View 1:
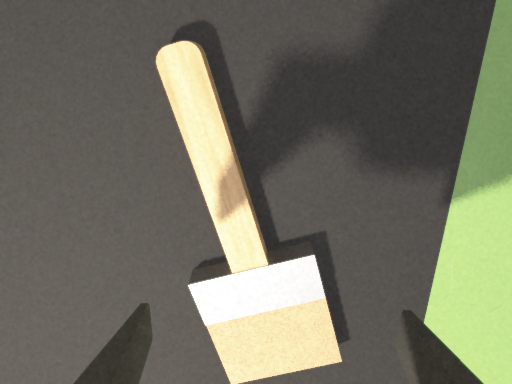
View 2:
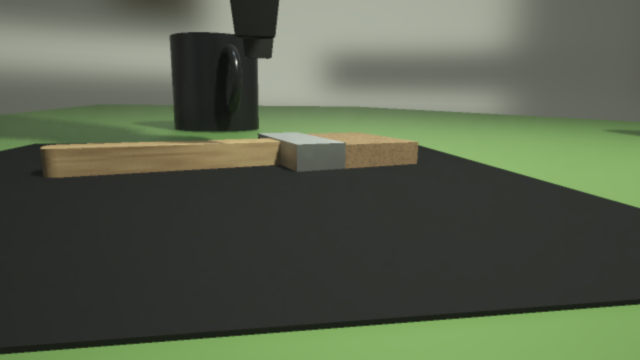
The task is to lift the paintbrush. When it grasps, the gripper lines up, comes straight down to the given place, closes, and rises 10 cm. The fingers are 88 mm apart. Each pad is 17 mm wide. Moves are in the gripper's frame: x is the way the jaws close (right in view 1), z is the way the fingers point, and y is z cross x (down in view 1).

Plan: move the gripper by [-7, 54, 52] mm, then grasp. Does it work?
No.

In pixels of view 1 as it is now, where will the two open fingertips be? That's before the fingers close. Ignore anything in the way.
[171, 332] and [333, 336]

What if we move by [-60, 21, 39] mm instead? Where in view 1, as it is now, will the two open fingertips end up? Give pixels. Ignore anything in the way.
[48, 295] and [234, 300]

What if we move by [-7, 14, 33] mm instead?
[157, 293] and [350, 298]

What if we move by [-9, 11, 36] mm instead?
[155, 283] and [346, 288]
